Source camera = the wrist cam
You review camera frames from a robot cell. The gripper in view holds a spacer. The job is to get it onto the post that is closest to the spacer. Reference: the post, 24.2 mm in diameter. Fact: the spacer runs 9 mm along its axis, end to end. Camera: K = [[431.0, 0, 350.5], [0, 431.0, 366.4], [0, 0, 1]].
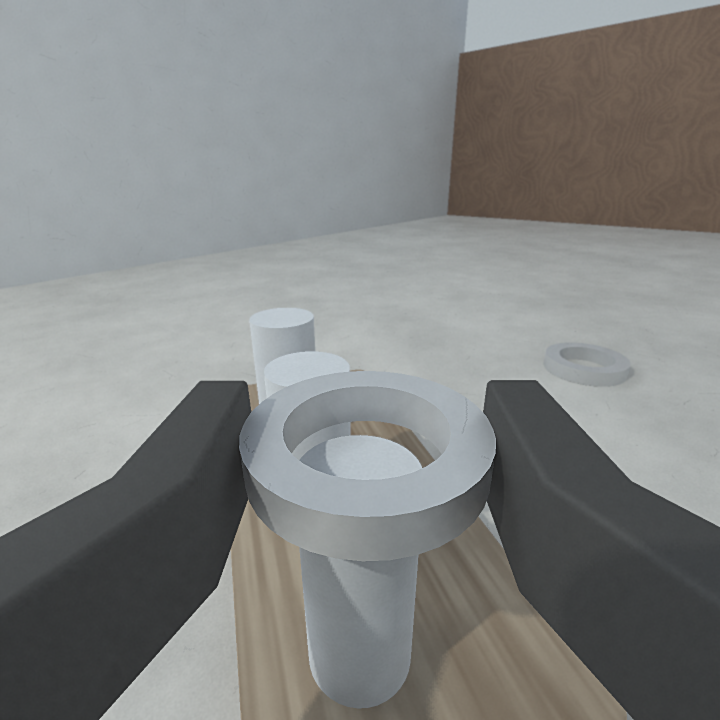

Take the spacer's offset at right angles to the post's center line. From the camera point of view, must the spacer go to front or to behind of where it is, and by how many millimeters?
To front, 2.1 mm

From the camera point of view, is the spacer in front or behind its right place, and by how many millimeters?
Behind, 2.1 mm

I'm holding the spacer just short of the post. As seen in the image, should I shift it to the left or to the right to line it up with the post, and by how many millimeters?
To the left, 1.5 mm
